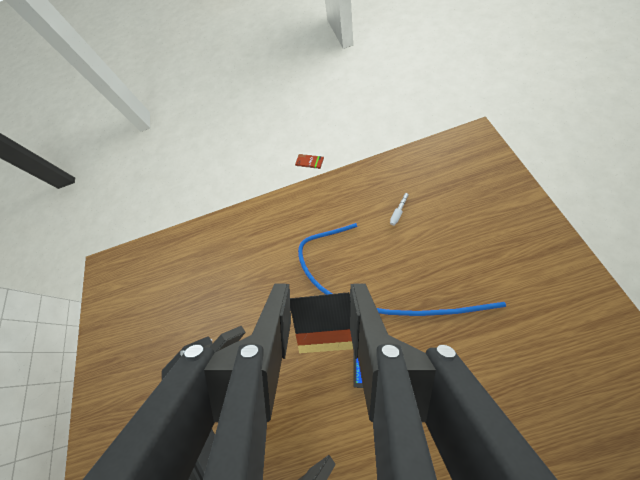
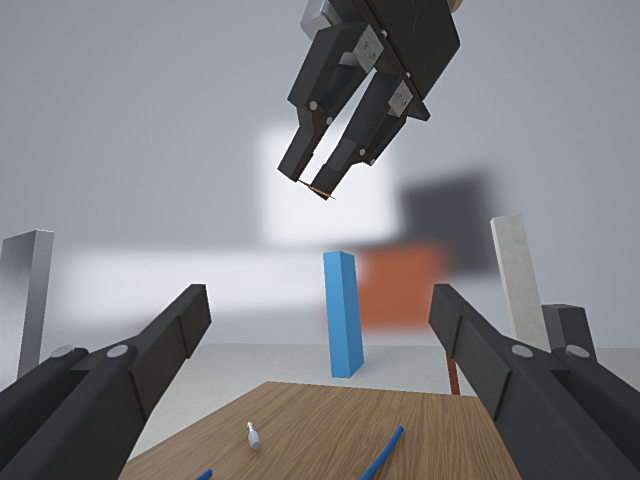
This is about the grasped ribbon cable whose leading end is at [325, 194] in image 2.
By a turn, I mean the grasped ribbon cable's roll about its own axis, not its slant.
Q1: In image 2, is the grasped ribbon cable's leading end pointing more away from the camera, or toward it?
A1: toward
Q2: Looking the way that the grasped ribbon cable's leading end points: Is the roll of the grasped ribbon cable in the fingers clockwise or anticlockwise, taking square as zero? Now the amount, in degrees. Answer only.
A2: 4.9° clockwise
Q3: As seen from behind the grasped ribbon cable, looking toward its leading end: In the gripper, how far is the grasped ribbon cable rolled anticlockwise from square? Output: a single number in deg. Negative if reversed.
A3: -4.9
